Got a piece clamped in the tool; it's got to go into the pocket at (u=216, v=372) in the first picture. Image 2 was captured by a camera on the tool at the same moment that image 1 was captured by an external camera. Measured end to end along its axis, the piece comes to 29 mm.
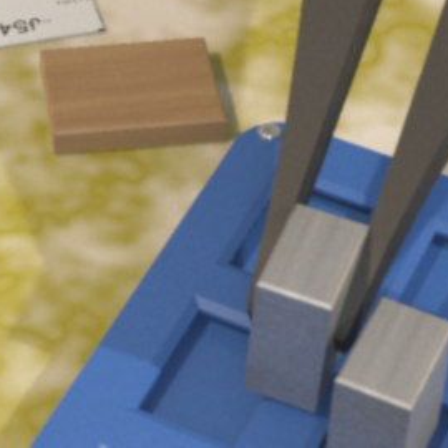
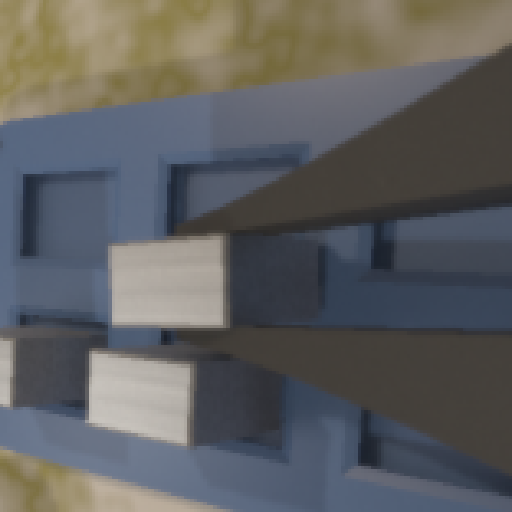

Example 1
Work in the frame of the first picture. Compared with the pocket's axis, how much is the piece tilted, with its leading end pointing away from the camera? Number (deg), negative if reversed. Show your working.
Leading end at (297, 360)
20 mm back along its center line: (308, 286)
If it were straight, that would be at (306, 285)
The difference has a component of 0.8 px towards the camera
At about 4.19 px/mm, that's 0.8 / 4.19 = 0.2 mm
Its tail end leans asin(0.2 / 20) = 1° that way, so its leading end points away from the camera
Answer: 1

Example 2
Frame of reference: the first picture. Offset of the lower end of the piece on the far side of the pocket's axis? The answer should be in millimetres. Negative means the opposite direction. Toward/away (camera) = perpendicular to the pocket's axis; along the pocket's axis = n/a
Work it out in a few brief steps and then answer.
The first picture: leading end at (297, 360), pocket at (216, 372)
The second picture: leading end at (261, 281), pocket at (225, 212)
Let g be the gap along the axis, d the offset away from the first picture's camera, and s the offset to the right in the first picture
s ≈ 14.4 mm
In the first picture it looks 3.6 mm out along the axis: 0.65 g + 0.76 d - 0.02 s = 3.6
In the second picture it looks -8.0 mm out along the axis: 0.53 g - 0.76 d - 0.38 s = -8.0
Solving: g = 1.2 mm, d = 4.1 mm
Answer: 4.1

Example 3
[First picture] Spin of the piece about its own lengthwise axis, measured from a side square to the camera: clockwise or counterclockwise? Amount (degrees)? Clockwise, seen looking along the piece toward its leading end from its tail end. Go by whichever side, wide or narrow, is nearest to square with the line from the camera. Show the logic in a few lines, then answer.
Across its leading end, its midline runs from (265, 349) to (330, 371)
Square to the camera, that would run from (264, 354) to (331, 366)
So it's rolled about 12° clockwise
Answer: 12 deg clockwise

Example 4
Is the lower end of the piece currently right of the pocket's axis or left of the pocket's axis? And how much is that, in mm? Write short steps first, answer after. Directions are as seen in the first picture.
Leading end at (297, 360), pocket at (216, 372)
Gap along the axis ≈ 1.2 mm
Pushed straight in, it lands at (297, 364)
Its miss has a component of 79.8 px right
Scale that way ≈ 5.55 px/mm
Offset = 79.8 / 5.55 = 14.4 mm
Answer: 14.4 mm right

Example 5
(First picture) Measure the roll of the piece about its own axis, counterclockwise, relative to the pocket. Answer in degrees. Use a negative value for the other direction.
4

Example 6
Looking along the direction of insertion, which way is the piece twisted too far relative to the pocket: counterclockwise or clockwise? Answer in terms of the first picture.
counterclockwise
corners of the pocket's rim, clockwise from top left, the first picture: (199, 305), (293, 341), (234, 444), (136, 404)
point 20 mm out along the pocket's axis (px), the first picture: (222, 298)
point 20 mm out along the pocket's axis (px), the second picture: (159, 203)
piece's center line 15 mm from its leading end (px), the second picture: (213, 282)
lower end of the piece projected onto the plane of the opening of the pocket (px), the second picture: (264, 281)
